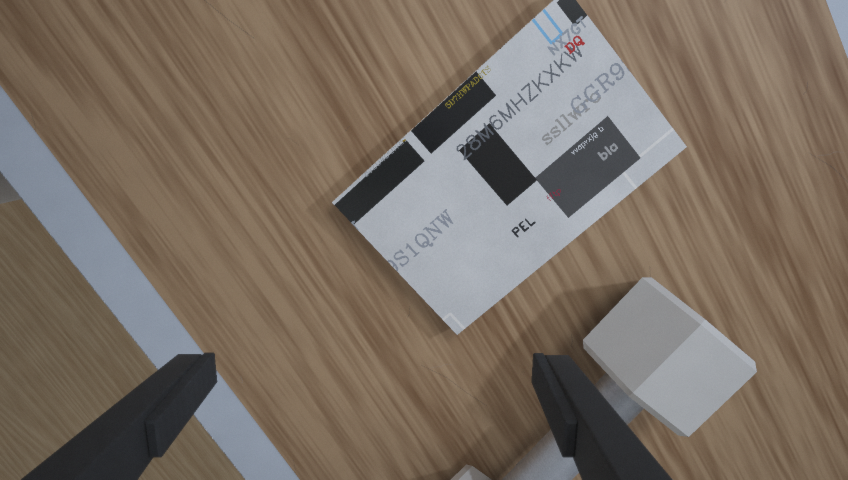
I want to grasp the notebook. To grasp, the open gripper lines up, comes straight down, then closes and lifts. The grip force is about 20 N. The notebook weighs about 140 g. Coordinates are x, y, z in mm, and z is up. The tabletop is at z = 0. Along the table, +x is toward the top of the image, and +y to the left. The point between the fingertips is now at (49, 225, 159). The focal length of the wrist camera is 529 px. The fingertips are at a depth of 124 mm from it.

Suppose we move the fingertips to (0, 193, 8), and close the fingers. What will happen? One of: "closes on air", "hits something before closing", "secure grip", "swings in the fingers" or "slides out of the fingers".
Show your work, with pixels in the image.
Open fingertips: (390, 316) and (528, 316)
Their height above the table: 8 mm
Way in: clear.
The fingers overlap it by 5 mm from their tips.
They meet a corner or a slope.
That's too steep for friction to hold.
Answer: slides out of the fingers
